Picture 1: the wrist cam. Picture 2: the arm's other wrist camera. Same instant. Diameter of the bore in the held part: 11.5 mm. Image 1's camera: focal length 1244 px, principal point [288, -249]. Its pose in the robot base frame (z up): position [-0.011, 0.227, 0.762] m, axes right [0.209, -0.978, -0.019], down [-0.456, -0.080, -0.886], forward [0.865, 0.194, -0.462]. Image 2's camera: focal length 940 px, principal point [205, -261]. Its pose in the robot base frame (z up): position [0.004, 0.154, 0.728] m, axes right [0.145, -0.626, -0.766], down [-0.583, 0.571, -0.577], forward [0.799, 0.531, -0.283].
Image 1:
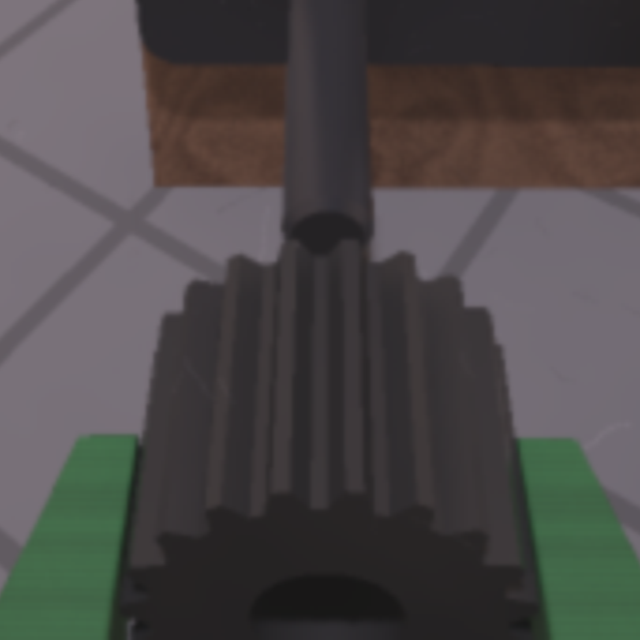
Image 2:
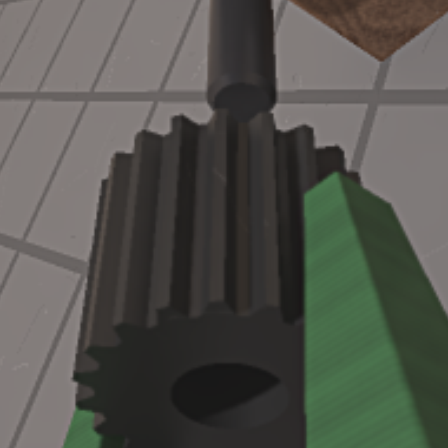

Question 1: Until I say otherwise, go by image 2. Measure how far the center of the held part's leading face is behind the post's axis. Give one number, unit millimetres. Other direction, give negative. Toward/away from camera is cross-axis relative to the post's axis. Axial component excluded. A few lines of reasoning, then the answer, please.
Image 2: leading end at [231, 200], post at [242, 102]
Image 1: leading end at [328, 361], post at [327, 237]
Let g be the gap along the axis, d the offset away from image 2's camera, and s the offset to the right in image 2
s ≈ -1.3 mm
In image 2 it looks 10.6 mm out along the axis: 0.75 g + 0.66 d = 10.6
In image 1 it looks 0.0 mm across the axis (right is positive): -0.75 d + 0.66 s = 0.0
Solving: g = 15.1 mm, d = -1.1 mm
So: -1.1

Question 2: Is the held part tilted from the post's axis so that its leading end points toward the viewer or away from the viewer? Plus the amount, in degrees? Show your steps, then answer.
If it were straight, the held part would be seen about 54° from end-on
It's seen about 54° from end-on
Its rear end leans 54 - 54 = 0°
So: 0 degrees

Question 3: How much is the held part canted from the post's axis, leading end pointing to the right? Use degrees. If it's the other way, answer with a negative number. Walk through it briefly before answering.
Leading end at [231, 200]
20 mm back along its center line: [229, 385]
If it were straight, that would be at [231, 385]
The difference has a component of 1.6 px to the left
At about 10.28 px/mm, that's 1.6 / 10.28 = 0.2 mm
Its rear end leans asin(0.2 / 20) = 1° that way, so its leading end points to the right
So: 1

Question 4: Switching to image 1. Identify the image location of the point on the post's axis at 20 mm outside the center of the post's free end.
[328, 428]

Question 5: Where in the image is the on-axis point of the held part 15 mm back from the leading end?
[327, 535]

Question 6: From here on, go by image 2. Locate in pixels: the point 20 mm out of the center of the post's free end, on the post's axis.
[243, 247]

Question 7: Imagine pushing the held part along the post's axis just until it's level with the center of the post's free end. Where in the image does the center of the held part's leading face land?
[231, 96]

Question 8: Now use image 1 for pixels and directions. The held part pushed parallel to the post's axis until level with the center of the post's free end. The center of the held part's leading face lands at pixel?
[327, 225]
